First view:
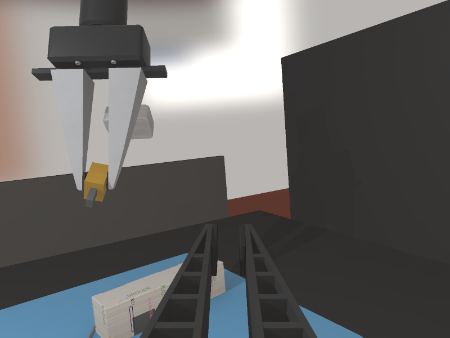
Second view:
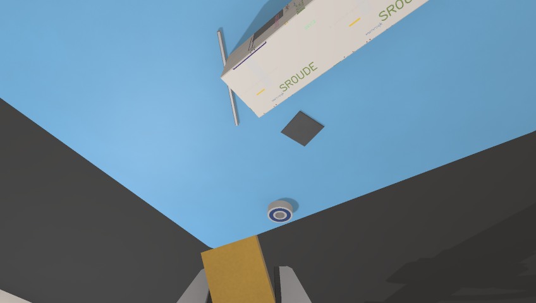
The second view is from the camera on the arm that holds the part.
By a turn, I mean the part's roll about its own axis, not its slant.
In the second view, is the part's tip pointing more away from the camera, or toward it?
Away
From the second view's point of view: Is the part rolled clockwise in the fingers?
No
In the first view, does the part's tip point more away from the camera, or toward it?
Toward
